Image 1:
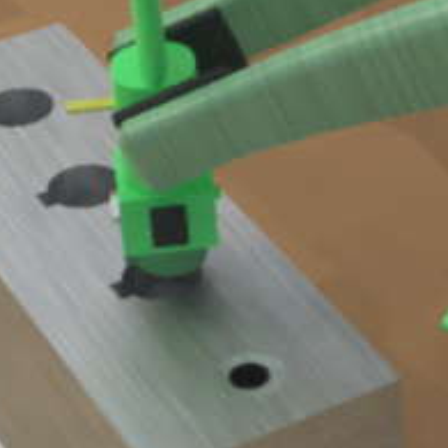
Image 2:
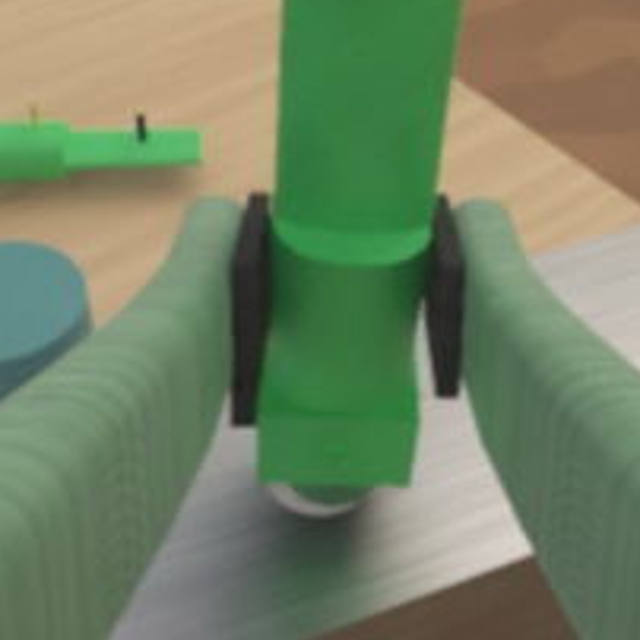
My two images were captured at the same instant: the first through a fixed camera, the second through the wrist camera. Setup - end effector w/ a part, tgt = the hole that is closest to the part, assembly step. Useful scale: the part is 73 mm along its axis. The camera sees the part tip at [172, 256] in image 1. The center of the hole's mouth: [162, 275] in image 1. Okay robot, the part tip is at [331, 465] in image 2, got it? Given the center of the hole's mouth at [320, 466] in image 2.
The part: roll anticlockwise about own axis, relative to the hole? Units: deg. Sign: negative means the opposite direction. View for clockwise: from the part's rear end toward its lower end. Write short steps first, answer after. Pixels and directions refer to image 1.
Across its lower end, its midline runs from [133, 260] to [211, 252]
Matched to the hole, that would run from [137, 269] to [207, 244]
So it's rolled about 23° clockwise
Answer: -23
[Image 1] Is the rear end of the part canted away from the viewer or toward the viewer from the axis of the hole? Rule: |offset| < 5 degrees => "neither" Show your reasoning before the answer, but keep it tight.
If it were straight, the part would be seen about 53° from end-on
It's seen about 55° from end-on
Its rear end leans 55 - 53 = 2° away from the viewer, so its lower end points toward the viewer
Answer: neither
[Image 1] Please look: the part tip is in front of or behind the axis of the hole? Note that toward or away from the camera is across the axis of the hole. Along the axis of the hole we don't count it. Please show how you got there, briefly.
Image 1: lower end at [172, 256], hole at [162, 275]
Image 2: lower end at [331, 465], hole at [320, 466]
Let g be the gap along the axis, d the offset away from image 1's camera, and s the offset to the right in image 1
s ≈ 2.0 mm
In image 1 it looks 3.0 mm out along the axis: 0.8 g + 0.61 d = 3.0
In image 2 it looks 1.3 mm across the axis (right is positive): 1.0 d - 0.01 s = 1.3
Solving: g = 2.7 mm, d = 1.3 mm
Answer: behind
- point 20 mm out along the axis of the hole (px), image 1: [153, 180]
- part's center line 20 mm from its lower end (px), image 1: [162, 159]
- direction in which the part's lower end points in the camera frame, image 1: [0.04, 0.85, 0.52]
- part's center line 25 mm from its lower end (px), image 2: [344, 314]
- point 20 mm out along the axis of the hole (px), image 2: [322, 353]
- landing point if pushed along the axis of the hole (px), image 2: [330, 480]
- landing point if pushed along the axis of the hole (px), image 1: [173, 269]
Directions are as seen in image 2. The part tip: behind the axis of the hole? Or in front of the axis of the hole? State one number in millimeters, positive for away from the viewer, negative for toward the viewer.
-2.0
